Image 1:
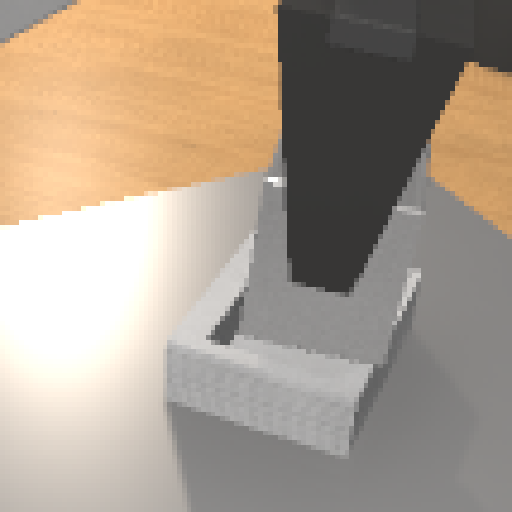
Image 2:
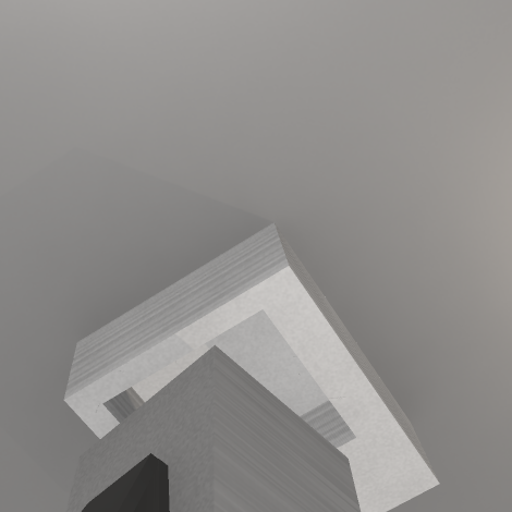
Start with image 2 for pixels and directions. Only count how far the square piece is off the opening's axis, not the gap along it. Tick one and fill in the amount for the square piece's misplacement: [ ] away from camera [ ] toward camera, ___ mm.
Away from camera, 3.2 mm
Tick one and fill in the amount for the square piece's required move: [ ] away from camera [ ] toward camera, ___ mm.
Toward camera, 3.2 mm
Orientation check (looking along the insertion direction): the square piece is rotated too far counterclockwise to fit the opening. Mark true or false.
True
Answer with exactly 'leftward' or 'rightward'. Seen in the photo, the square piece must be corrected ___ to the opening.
rightward
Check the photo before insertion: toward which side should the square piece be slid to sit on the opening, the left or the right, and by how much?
The right, 4.4 mm
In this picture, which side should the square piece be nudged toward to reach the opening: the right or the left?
It should be nudged toward the right.
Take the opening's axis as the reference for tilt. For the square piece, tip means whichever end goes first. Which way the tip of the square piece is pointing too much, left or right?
It points too much to the right.
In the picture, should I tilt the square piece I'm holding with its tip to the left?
Yes
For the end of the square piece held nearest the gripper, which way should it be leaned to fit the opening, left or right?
right
